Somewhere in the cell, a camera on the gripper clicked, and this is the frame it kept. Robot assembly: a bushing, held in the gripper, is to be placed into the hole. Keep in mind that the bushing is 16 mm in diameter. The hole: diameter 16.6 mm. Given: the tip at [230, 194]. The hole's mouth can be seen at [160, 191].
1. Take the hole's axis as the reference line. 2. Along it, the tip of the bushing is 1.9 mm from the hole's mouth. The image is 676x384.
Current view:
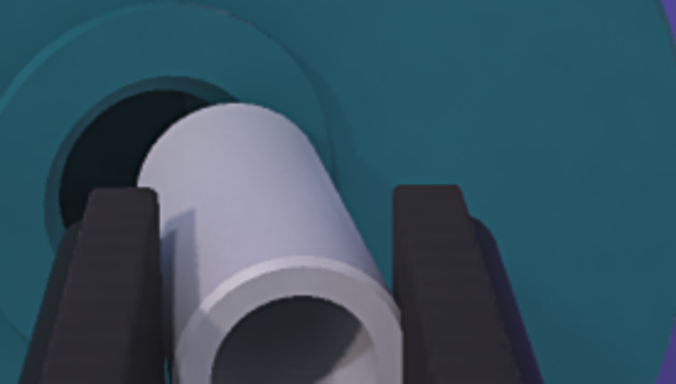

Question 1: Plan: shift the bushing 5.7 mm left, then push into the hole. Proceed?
Not yet. Tilt the bushing's tail end 13 degrees right, pivoting on its tip. Then make that move, and guide it straight in.

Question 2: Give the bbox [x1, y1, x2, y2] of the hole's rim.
[64, 96, 250, 286]

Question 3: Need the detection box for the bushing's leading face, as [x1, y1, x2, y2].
[136, 103, 323, 283]

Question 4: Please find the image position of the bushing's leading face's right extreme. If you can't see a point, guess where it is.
[323, 189]

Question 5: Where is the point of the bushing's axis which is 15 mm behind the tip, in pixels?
[260, 279]

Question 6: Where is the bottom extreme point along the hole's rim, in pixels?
[160, 285]

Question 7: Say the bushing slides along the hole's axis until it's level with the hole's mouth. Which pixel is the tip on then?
[222, 186]

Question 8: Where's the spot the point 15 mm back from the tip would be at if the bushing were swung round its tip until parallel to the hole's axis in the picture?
[303, 269]
